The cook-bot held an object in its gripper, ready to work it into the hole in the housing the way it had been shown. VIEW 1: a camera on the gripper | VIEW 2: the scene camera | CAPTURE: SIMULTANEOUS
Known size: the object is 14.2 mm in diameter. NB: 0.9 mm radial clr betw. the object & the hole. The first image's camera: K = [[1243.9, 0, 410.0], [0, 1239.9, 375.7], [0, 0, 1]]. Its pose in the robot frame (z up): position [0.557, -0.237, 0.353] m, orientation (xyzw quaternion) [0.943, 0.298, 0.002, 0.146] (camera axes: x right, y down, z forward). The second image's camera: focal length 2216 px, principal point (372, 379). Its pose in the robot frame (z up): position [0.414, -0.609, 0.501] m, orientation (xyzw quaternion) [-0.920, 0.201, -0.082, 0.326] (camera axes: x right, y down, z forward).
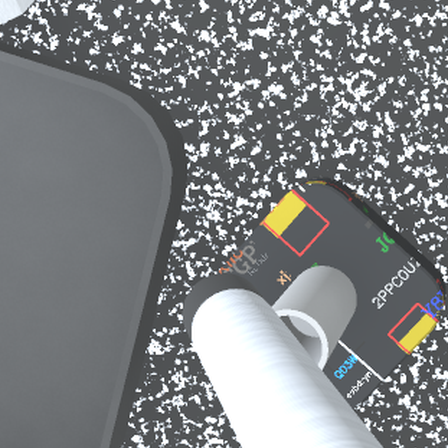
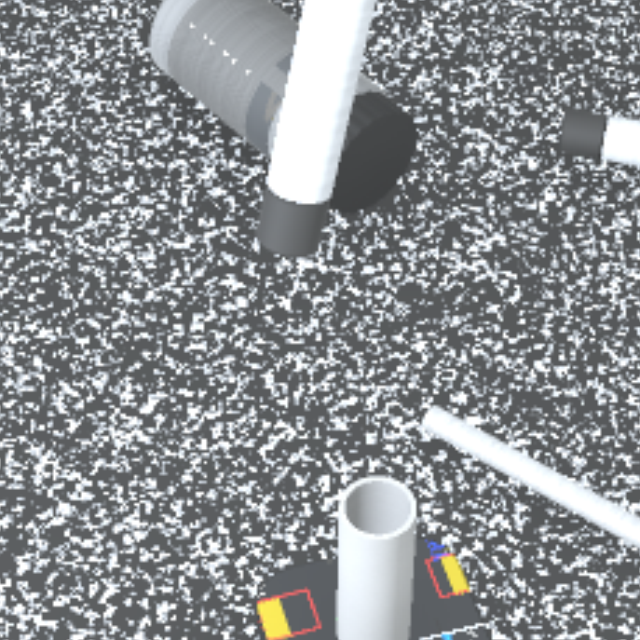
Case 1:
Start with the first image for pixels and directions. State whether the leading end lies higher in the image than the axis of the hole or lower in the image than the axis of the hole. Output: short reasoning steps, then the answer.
Leading end at (222, 311), hole at (289, 348)
Gap along the axis ≈ 75.8 mm
Pushed straight in, it lands at (297, 238)
Its miss has a component of 110.0 px toward the top of the picture
Scale that way ≈ 4.15 px/mm
Offset = 110.0 / 4.15 = 26.5 mm
=> higher
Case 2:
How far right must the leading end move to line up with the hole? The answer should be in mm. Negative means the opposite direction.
-2.7
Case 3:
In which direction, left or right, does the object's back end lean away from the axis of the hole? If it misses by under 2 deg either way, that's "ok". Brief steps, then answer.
Leading end at (222, 311)
50 mm back along its center line: (274, 394)
If it were straight, that would be at (138, 395)
The difference has a component of 129.7 px right
At about 7.21 px/mm, that's 129.7 / 7.21 = 18.0 mm
Its back end leans asin(18.0 / 50) = 21° that way, so its leading end points left
=> right
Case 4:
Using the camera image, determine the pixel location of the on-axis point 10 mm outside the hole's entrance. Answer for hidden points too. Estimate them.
(281, 359)
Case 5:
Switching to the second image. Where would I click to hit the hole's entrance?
(377, 507)
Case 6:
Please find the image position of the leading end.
(286, 243)
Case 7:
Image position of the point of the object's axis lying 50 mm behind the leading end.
(332, 35)
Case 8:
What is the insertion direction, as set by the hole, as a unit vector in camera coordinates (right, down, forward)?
[-0.02, 0.63, 0.77]
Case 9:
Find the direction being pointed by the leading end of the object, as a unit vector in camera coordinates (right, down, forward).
[-0.21, 0.82, 0.53]
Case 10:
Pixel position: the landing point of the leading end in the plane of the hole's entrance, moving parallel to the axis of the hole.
(290, 454)
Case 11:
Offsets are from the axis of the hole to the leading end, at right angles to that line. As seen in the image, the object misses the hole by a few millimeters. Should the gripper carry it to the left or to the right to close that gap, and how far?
To the right, 21.4 mm
